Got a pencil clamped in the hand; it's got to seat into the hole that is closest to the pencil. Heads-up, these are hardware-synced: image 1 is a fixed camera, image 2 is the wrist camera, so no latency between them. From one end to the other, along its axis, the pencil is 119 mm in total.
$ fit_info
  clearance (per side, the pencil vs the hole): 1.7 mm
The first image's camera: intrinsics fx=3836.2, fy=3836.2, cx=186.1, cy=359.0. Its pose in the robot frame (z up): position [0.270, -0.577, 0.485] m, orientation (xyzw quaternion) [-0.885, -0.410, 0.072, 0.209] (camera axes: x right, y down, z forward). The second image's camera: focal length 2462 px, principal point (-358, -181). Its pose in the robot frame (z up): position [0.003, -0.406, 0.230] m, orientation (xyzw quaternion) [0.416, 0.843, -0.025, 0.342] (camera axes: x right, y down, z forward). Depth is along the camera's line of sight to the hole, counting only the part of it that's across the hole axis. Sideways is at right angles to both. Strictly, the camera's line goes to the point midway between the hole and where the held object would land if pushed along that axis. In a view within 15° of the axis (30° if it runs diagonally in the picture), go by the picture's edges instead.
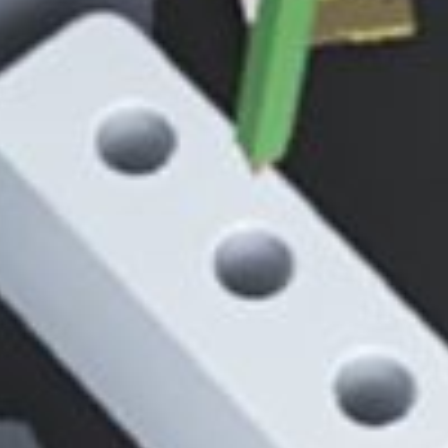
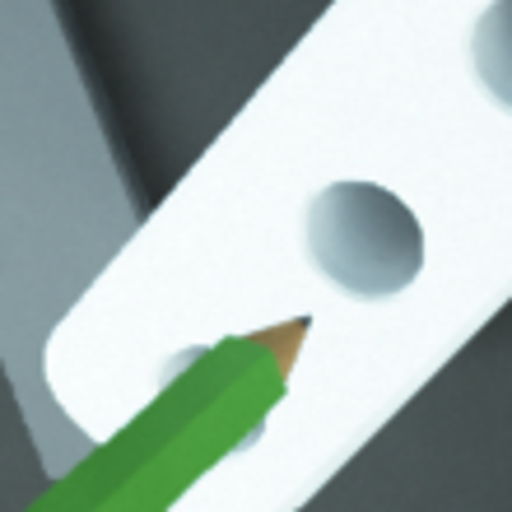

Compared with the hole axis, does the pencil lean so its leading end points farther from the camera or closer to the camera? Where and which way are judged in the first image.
Farther
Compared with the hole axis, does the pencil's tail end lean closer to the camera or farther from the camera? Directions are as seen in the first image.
Closer
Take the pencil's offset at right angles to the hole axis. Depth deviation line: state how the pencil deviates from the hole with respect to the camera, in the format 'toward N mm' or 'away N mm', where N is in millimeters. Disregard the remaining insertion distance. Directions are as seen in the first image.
away 2.9 mm
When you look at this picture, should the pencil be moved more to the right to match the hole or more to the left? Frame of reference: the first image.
right
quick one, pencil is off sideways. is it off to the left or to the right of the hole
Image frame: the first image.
to the left
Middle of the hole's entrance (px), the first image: (252, 261)
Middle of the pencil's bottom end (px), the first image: (254, 174)
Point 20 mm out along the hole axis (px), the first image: (262, 188)
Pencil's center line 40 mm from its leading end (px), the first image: (281, 31)
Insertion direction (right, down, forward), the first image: [-0.04, 0.43, 0.90]
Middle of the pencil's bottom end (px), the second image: (309, 317)
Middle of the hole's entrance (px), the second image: (362, 239)
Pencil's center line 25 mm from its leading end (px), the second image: (152, 462)
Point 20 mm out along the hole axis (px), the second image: (267, 334)
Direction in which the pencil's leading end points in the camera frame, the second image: [0.64, -0.27, 0.72]
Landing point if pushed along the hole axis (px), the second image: (394, 230)
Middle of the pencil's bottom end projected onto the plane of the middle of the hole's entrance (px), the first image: (246, 240)
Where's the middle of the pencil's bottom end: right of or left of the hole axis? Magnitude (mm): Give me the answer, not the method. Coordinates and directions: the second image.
Right, 1.3 mm
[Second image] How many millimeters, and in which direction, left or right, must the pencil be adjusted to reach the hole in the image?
1.3 mm, left
